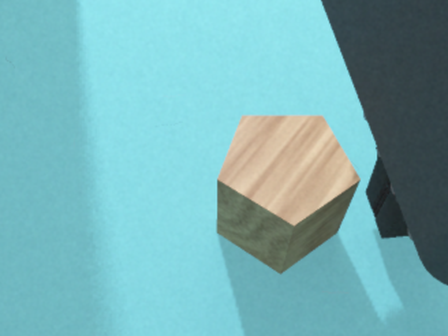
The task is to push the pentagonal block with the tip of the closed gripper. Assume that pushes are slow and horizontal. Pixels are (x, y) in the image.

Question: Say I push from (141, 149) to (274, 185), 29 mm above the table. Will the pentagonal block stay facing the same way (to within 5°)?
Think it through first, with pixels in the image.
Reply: In the image, it goes mostly right.
The center of mass is at (281, 190). Projected to the push's height, it's at (284, 171).
The push's line passes below the center of mass.
Pushing right, below the center of mass, turns it counterclockwise.
Answer: No
